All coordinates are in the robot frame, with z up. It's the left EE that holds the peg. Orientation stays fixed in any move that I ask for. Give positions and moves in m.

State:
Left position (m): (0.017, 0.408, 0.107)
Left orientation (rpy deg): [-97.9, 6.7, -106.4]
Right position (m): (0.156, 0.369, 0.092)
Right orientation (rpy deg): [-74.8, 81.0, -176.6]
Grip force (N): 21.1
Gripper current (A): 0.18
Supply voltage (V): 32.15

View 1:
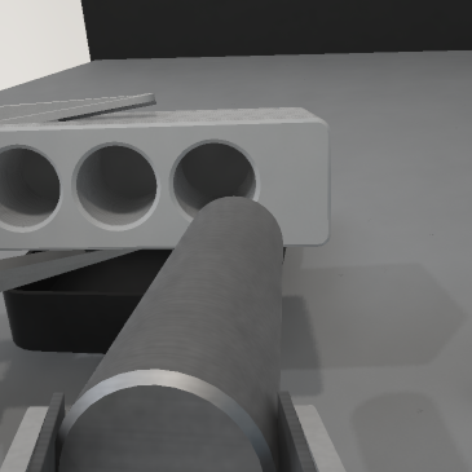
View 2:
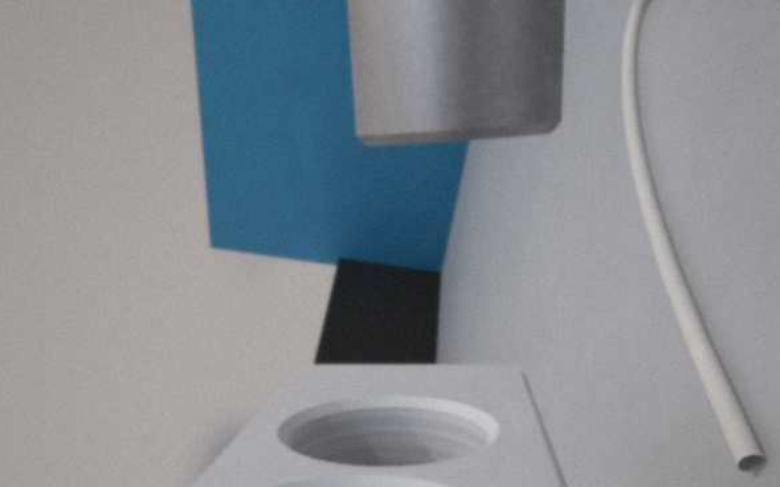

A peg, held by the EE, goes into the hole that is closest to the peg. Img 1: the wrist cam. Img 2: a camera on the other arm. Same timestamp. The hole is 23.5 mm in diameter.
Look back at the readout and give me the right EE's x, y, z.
(0.156, 0.369, 0.092)

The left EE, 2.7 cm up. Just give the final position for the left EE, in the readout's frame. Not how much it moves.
(0.017, 0.408, 0.134)
